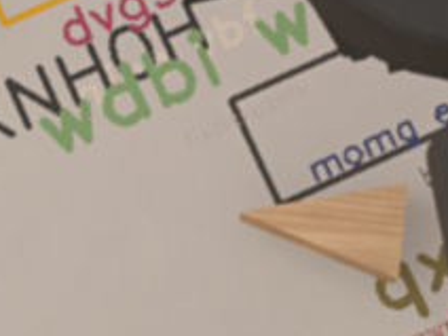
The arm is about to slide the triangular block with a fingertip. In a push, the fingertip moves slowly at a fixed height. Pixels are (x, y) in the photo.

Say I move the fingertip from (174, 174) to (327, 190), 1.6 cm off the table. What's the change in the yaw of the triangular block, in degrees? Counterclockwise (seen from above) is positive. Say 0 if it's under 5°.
0
